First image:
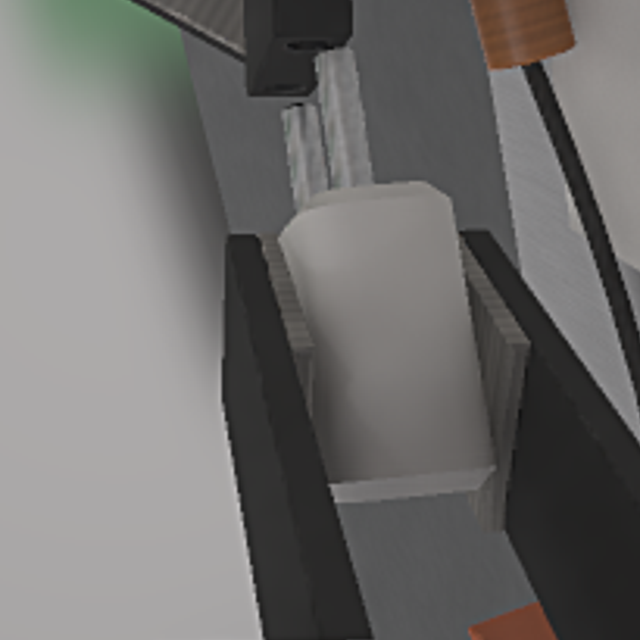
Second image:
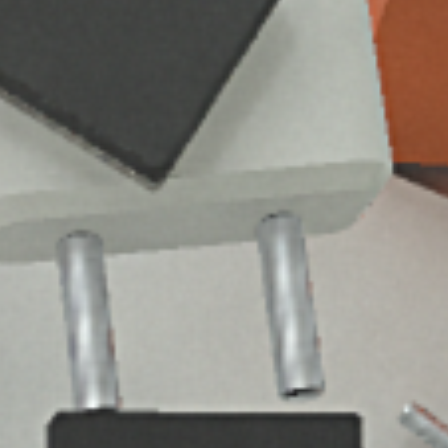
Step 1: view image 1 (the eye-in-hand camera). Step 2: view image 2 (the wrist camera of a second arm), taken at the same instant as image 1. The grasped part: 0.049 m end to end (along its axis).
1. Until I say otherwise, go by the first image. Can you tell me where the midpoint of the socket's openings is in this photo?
(294, 69)
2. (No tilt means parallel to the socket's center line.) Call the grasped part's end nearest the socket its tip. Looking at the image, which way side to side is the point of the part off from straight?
Left
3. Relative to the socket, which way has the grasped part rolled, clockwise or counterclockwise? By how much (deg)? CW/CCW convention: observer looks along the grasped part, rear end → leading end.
clockwise, 3.1°
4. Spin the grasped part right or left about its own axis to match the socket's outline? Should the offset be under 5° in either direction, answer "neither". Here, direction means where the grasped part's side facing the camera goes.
neither
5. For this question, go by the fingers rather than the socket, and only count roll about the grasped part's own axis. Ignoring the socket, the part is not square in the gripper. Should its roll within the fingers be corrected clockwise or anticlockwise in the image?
Anticlockwise
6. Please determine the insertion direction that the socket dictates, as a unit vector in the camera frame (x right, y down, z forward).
[-0.02, -0.99, 0.12]
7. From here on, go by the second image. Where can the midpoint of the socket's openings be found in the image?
(200, 417)
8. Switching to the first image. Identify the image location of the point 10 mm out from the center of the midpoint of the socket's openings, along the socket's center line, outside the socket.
(297, 152)
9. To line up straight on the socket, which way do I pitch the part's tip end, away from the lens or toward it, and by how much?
Toward the lens, 4.4°
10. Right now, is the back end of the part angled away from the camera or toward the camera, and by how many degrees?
Toward the camera, 4.4 degrees
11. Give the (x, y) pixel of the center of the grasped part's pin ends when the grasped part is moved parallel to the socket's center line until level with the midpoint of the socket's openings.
(314, 70)
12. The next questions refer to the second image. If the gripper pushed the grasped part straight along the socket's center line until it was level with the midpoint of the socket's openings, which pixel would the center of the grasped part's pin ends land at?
(200, 421)
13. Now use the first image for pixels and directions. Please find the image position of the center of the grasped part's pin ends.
(314, 81)
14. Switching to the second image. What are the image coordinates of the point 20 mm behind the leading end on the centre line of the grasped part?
(175, 204)
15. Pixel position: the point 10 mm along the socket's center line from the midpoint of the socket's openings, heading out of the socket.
(199, 310)
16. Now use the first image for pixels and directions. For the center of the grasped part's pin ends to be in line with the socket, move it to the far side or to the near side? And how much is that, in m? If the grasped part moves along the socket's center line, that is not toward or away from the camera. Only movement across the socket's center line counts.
near side, 0.0009 m
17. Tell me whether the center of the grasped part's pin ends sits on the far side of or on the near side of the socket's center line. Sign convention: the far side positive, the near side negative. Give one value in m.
0.0009
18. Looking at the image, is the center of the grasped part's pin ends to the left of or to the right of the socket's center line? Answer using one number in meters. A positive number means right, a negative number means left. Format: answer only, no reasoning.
0.0023
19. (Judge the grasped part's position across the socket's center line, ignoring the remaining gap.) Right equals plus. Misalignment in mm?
2.3 mm
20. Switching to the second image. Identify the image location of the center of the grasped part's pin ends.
(200, 407)
